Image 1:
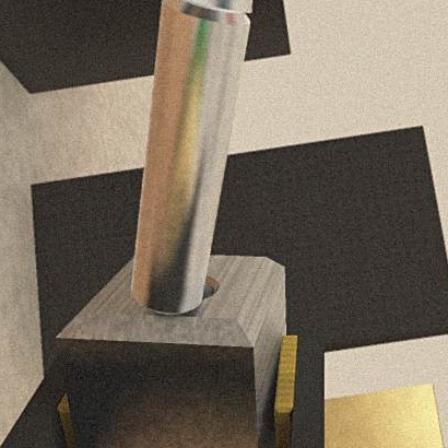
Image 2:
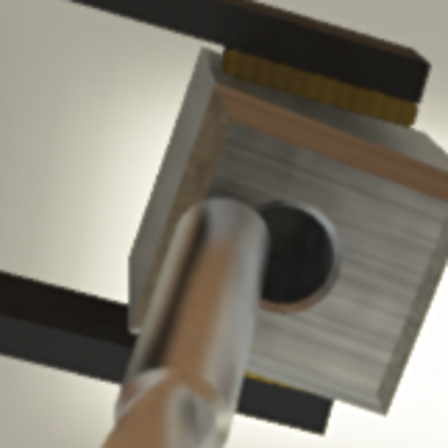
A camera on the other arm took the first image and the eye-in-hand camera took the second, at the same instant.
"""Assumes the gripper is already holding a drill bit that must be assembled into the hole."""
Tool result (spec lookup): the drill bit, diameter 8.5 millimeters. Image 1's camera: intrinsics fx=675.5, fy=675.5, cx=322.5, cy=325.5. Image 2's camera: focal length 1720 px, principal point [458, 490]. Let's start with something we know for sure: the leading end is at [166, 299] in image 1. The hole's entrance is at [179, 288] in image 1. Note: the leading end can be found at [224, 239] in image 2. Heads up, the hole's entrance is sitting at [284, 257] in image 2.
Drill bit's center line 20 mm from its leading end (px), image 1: [188, 142]

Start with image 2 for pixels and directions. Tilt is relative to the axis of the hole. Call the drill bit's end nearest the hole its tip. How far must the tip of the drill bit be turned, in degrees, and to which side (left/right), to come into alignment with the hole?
10 degrees, left

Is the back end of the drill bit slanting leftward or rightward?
It slants leftward.
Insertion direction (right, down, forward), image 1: [-0.01, 0.90, 0.44]

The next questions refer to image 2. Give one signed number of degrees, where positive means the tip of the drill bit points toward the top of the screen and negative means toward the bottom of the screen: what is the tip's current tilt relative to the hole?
11

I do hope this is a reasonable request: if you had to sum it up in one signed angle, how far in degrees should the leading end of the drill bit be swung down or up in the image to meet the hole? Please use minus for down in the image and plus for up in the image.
-11°
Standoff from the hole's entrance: 1.0 mm

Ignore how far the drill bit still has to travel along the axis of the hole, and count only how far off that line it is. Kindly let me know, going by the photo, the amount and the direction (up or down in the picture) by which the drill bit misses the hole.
Up, 2.0 mm

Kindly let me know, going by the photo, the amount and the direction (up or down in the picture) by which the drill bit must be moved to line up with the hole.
Down, 2.0 mm
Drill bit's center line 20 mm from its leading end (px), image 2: [195, 339]
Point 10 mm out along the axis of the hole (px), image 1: [171, 214]
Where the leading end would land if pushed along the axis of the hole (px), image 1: [167, 306]
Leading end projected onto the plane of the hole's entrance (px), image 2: [223, 237]
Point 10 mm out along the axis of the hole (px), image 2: [294, 282]
